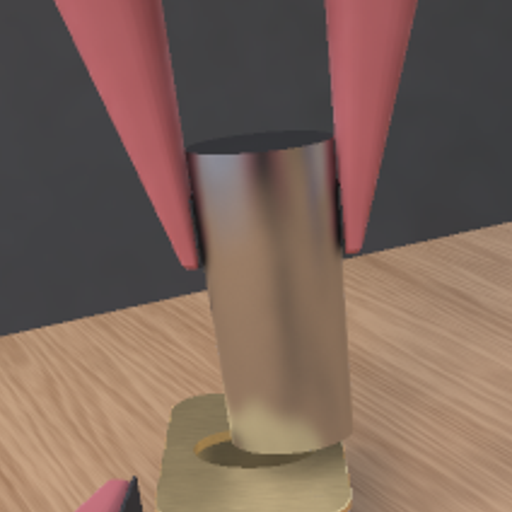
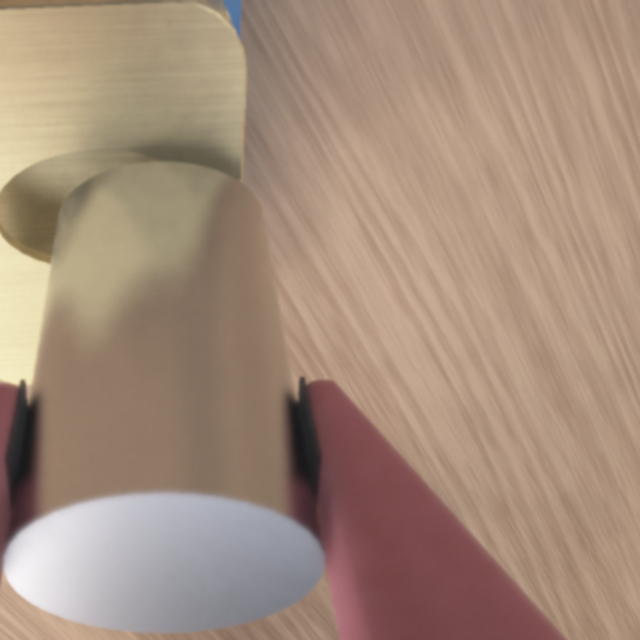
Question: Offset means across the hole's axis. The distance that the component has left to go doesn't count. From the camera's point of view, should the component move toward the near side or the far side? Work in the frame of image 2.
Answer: Toward the near side.

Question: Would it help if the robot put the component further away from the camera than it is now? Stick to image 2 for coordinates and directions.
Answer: No

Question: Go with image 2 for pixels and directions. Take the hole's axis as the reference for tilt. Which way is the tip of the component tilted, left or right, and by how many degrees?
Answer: Right, 4.5 degrees

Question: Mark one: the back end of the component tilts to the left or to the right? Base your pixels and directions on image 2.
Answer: left

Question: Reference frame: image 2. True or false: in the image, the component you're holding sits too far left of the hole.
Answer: False
